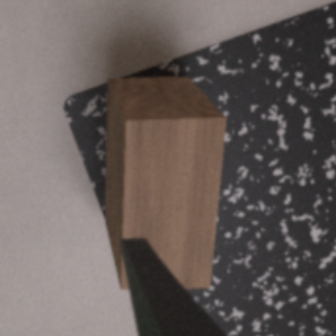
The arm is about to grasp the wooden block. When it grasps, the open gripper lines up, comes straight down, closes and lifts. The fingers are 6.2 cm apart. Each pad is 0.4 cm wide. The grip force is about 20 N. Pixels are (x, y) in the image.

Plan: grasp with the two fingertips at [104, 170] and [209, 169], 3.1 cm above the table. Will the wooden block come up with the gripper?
Yes.
